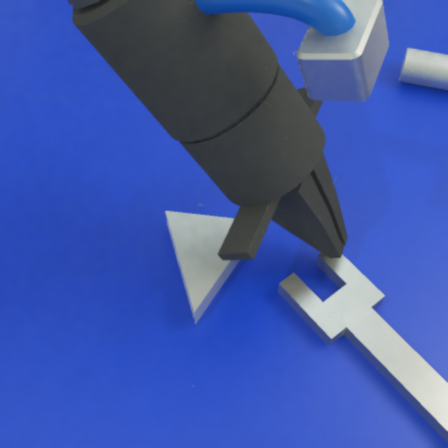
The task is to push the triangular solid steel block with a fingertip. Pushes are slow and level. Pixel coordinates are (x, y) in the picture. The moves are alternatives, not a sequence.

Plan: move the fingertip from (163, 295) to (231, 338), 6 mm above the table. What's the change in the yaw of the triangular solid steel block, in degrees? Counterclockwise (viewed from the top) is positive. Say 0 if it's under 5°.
19

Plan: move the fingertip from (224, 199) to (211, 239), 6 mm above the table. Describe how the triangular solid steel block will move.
It slides along with almost no turn.

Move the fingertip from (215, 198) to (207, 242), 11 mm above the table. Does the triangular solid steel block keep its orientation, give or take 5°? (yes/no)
yes

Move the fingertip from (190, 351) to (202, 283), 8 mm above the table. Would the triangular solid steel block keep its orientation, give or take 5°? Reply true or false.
true
